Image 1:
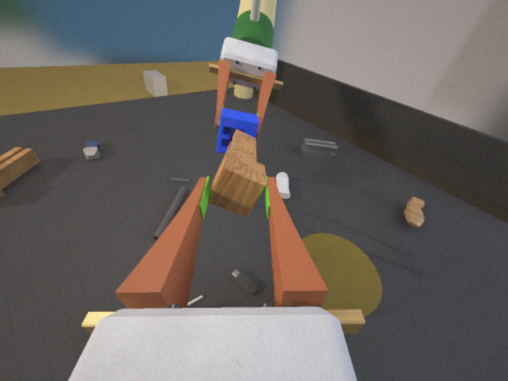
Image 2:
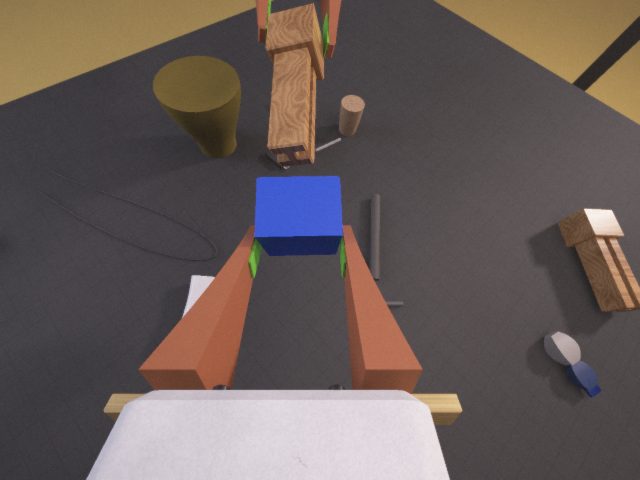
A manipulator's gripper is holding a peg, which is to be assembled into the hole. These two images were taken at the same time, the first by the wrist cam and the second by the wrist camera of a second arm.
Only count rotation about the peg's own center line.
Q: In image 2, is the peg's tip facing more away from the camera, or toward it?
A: toward

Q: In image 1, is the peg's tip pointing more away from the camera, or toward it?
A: away

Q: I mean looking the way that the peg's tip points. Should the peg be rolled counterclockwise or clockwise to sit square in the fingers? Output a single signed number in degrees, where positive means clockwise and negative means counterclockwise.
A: -27
